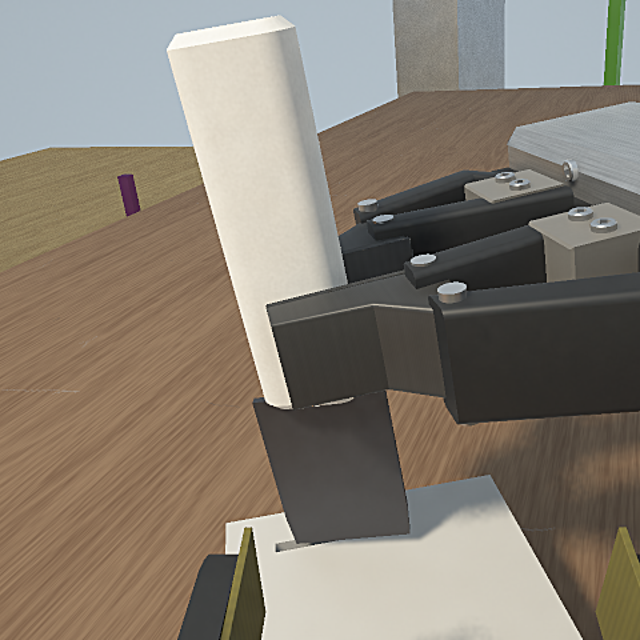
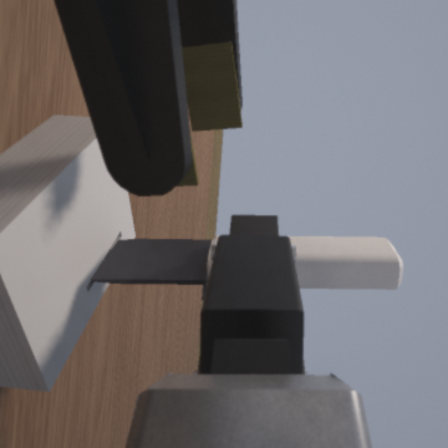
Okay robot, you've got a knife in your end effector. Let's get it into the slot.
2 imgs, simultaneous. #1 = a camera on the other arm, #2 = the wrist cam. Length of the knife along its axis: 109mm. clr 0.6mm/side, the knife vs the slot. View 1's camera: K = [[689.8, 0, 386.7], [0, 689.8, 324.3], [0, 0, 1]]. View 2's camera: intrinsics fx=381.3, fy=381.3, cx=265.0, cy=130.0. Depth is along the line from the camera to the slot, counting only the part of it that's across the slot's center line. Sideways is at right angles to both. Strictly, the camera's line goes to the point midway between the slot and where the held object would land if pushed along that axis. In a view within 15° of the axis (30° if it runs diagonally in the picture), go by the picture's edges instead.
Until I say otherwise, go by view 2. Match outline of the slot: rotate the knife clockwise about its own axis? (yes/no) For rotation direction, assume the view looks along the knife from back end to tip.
no
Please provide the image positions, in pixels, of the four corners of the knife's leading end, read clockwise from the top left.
(118, 239), (118, 241), (90, 281), (90, 279)
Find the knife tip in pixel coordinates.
(105, 258)
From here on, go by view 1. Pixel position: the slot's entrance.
(336, 536)
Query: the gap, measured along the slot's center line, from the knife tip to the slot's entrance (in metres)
0.0023 m
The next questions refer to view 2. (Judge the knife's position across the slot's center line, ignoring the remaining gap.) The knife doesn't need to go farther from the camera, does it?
Yes, it does.
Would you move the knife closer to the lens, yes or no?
No
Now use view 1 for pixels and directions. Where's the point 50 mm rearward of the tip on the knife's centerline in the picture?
(306, 346)
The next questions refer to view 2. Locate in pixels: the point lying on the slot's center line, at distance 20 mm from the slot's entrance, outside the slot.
(156, 263)
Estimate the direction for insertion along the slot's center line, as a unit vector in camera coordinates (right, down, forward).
[-1.00, -0.07, 0.06]
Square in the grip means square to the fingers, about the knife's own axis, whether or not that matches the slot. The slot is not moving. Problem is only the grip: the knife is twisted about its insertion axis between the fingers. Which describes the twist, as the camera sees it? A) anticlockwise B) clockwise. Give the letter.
B
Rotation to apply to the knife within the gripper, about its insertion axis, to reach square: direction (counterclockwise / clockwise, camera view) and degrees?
counterclockwise, 18°
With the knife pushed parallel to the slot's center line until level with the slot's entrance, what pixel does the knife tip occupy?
(99, 258)
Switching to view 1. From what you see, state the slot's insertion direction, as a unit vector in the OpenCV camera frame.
[0.07, 0.91, 0.42]
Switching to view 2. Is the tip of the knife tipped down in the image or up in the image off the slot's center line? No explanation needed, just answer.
down
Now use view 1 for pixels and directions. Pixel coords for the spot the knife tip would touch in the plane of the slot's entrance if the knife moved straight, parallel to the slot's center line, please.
(353, 545)
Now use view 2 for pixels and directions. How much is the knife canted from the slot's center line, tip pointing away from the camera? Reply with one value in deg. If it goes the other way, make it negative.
-4
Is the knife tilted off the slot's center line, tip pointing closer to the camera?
yes
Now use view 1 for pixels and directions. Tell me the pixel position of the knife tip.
(353, 537)
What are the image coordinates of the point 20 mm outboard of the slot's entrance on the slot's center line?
(328, 466)
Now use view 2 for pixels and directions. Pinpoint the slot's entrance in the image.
(105, 259)
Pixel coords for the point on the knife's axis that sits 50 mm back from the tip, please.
(239, 260)
